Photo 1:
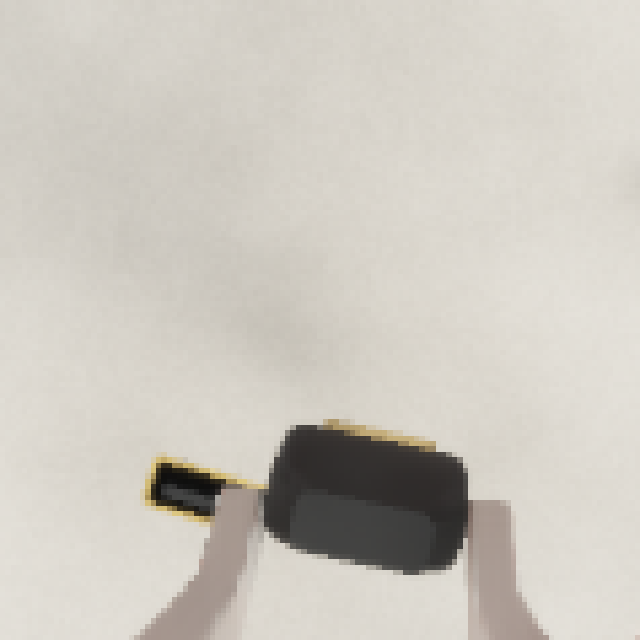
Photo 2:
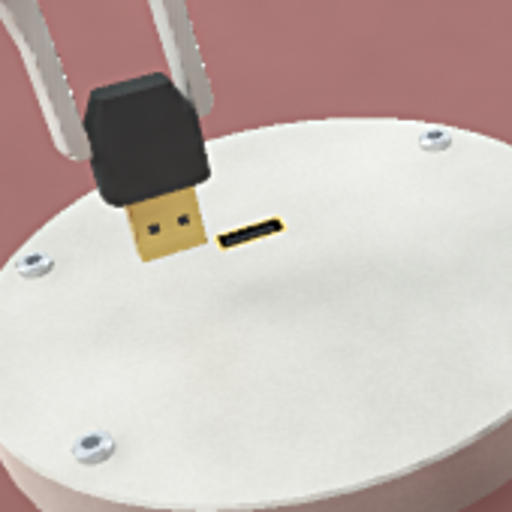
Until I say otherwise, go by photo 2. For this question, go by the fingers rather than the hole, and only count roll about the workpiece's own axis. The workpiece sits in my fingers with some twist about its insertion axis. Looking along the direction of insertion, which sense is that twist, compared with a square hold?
Clockwise
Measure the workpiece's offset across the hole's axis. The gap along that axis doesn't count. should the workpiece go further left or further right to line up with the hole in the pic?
further right
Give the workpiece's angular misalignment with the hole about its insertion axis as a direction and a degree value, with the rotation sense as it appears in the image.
anticlockwise 6 deg
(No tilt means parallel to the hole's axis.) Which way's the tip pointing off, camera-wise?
Toward the camera.
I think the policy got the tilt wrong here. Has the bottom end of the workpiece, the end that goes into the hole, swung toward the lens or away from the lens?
toward
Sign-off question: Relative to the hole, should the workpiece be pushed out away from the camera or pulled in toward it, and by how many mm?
Out away from the camera, 14 mm
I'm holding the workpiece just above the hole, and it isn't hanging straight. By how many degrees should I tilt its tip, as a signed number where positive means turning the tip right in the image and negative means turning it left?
3°
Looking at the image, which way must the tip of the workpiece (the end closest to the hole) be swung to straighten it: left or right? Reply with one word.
right
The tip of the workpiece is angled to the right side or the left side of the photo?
It is angled to the left side.
